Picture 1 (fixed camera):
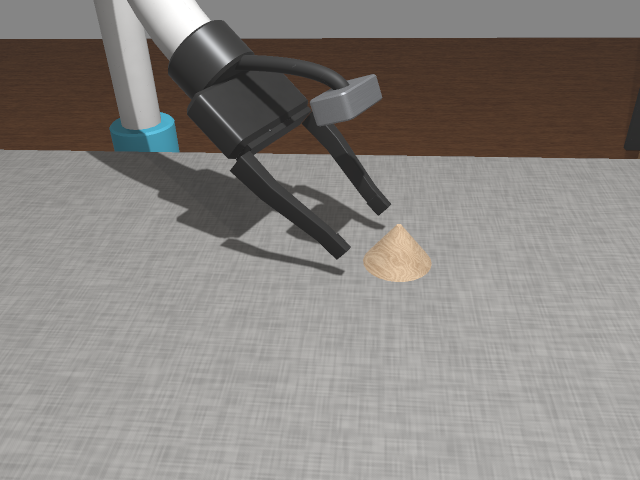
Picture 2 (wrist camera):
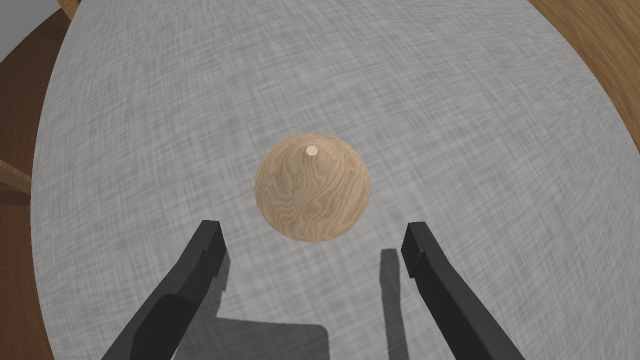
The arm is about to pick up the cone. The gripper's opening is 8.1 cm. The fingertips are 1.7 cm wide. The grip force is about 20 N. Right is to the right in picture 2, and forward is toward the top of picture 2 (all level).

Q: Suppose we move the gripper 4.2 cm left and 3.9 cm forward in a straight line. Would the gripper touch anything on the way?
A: Yes
